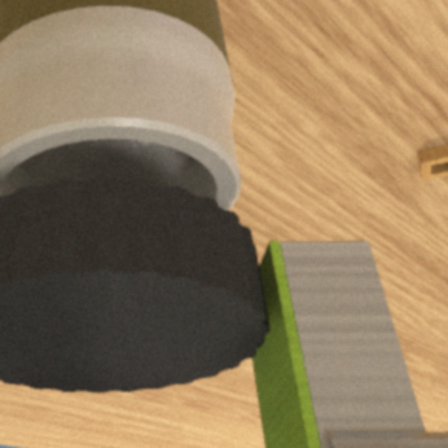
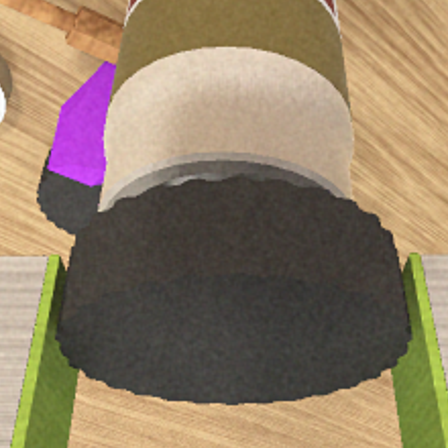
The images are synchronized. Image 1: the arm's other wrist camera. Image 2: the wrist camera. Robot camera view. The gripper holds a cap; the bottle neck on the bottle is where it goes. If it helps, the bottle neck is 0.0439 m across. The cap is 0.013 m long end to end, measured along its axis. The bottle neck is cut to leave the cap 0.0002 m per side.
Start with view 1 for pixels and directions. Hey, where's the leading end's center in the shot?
(100, 261)
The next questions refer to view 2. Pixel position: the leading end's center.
(234, 267)
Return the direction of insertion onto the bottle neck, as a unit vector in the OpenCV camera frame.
[0.01, -0.74, 0.67]
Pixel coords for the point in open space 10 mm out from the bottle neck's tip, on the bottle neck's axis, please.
(224, 290)
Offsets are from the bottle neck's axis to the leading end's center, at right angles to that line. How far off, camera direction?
4.8 mm too close to the camera.
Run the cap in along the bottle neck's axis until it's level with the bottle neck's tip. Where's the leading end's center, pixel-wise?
(235, 220)
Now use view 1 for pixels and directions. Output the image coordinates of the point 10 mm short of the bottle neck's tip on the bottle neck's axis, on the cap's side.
(110, 257)
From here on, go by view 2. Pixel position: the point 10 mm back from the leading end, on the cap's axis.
(234, 330)
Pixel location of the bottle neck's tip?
(226, 235)
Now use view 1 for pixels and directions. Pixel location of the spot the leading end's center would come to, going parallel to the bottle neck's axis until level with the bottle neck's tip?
(99, 214)
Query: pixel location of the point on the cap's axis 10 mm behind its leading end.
(100, 322)
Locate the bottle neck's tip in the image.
(108, 200)
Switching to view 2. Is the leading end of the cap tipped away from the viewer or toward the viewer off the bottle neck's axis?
Toward
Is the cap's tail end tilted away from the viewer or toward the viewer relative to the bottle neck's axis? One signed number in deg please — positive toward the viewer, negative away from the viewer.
-2
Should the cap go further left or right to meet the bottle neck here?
left
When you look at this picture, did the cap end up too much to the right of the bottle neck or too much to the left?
right
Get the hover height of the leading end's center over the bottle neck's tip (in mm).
8.5 mm
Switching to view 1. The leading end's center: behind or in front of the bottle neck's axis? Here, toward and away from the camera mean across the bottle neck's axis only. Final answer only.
Behind
